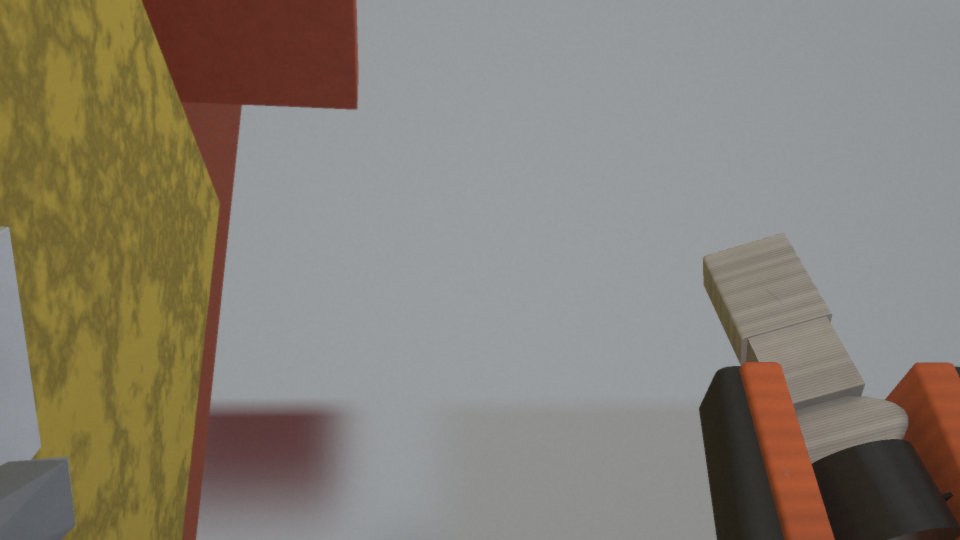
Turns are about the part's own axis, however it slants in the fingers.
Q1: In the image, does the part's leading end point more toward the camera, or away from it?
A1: Away
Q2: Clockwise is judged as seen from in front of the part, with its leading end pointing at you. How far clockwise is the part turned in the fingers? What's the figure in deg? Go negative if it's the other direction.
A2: 15
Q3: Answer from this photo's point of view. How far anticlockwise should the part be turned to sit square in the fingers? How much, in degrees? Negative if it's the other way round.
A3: -15
